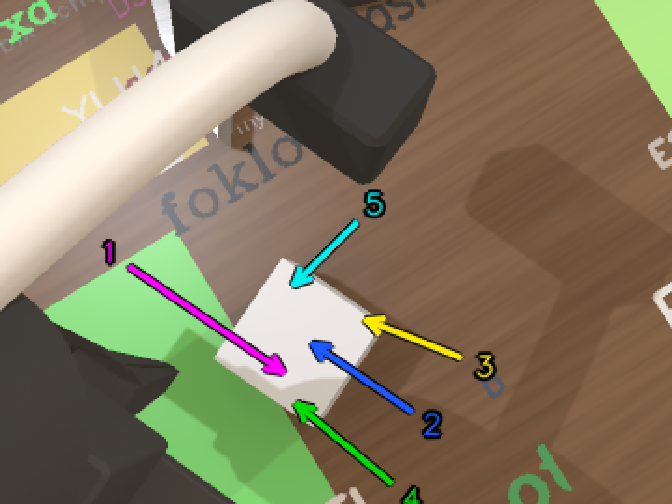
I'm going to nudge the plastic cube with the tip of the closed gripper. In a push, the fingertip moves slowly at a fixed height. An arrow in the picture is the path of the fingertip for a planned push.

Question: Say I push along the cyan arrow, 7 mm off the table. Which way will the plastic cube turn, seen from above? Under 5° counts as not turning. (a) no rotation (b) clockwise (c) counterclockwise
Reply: c
